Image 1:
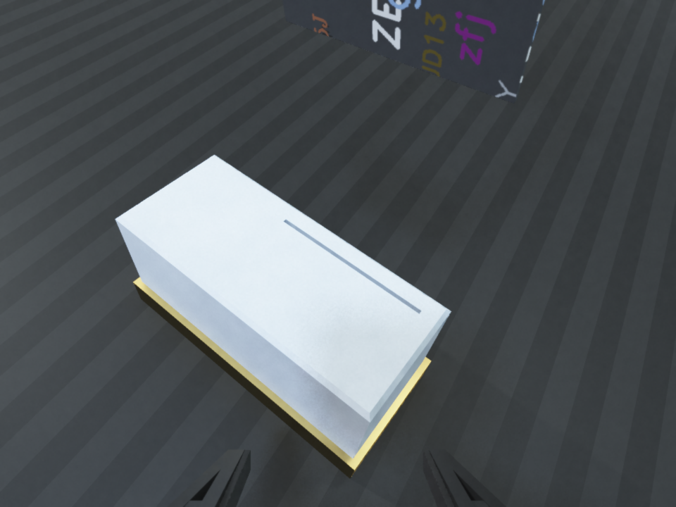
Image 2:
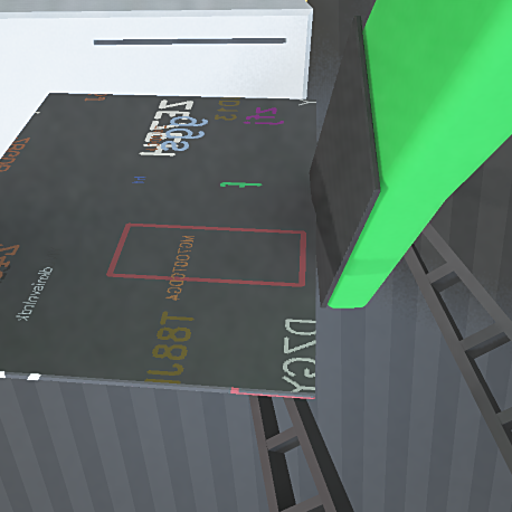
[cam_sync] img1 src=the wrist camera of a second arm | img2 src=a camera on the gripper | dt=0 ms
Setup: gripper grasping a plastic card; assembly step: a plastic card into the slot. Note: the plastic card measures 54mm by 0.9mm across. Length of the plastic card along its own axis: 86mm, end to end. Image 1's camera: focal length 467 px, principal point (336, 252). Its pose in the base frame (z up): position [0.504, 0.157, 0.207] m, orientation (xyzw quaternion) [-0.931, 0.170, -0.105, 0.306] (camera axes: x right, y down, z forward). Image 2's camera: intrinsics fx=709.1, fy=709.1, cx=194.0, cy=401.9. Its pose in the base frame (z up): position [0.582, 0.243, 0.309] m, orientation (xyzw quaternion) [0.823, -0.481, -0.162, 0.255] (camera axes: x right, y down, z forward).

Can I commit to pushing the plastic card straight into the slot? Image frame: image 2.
Not yet. Swing the plastic card's back end 6 deg to the right and 8 deg toward the top of the picture, pivoting on its leading end. Then push it straight in.
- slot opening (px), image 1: (348, 263)
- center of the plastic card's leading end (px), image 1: (387, 57)
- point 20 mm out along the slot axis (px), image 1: (356, 222)
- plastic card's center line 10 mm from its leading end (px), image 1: (388, 7)
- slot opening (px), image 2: (189, 41)
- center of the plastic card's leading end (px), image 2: (180, 97)
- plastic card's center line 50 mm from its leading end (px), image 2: (133, 222)
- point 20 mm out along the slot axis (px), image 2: (187, 53)
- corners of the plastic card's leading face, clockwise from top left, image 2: (56, 92), (309, 98), (309, 103), (56, 96)
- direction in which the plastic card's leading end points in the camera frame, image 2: [0.13, -0.68, 0.72]
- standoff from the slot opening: 71 mm
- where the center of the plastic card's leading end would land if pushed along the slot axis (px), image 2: (189, 41)
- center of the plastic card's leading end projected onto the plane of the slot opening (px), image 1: (348, 263)
